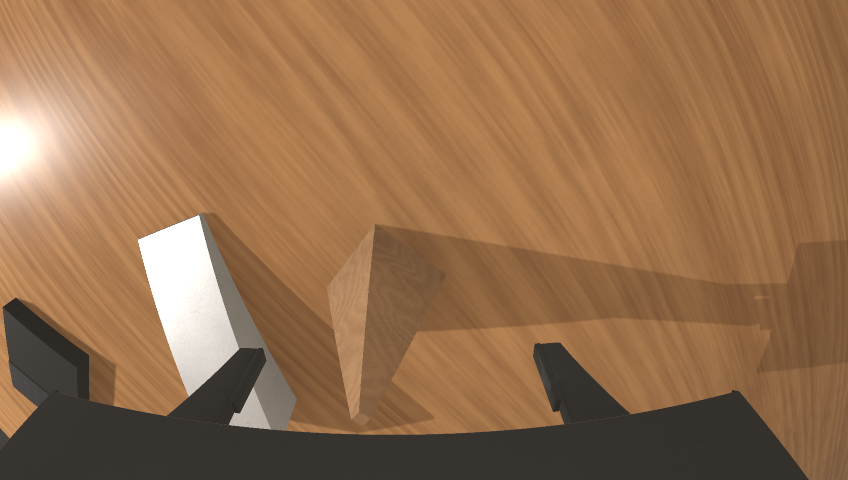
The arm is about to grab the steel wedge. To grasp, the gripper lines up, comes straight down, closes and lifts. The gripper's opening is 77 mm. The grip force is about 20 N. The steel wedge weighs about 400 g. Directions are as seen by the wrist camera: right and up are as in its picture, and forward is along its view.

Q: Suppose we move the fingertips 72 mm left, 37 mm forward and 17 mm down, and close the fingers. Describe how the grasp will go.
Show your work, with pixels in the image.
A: Open fingertips: (150, 357) and (314, 368)
Their height above the table: 13 mm
Way in: clear.
The fingers overlap it by 9 mm from their tips.
Width at the pads: 35 mm
Once gripped, the pads press on it about 15° from head-on.
Weight: about 400 g
Center of mass: (222, 361), 1 mm horizontally from the middle of where it's gripped
The pads can hold that.
Answer: It's held firmly, and lifts cleanly.
